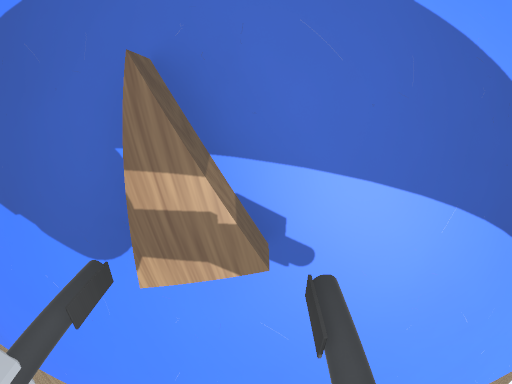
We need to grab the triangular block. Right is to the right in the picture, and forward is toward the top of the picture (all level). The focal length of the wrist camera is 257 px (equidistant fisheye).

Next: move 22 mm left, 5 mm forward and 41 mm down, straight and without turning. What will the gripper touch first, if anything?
The table
